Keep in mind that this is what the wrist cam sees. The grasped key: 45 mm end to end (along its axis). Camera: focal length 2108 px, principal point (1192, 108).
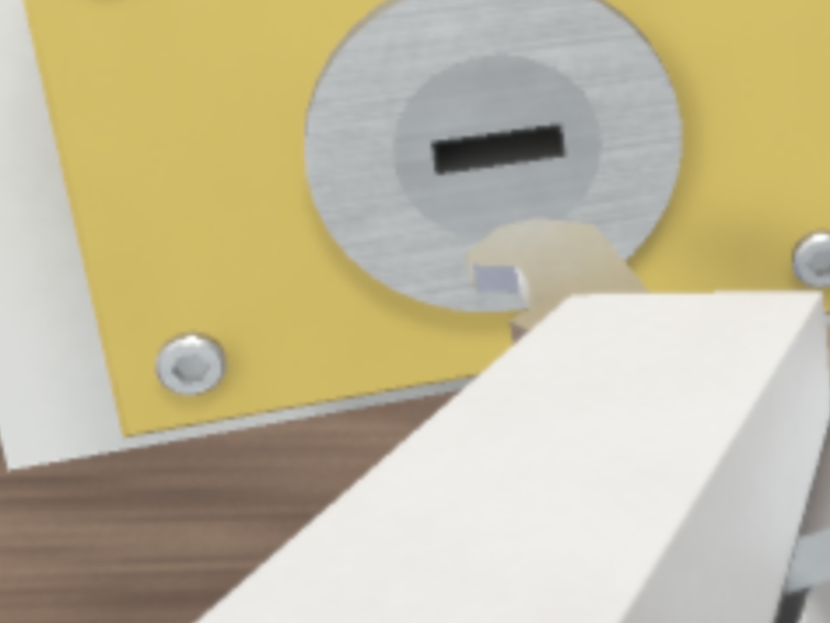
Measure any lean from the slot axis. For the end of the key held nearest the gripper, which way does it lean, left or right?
right
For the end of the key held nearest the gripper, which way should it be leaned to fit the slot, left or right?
left
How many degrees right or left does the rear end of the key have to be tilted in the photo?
10° left.
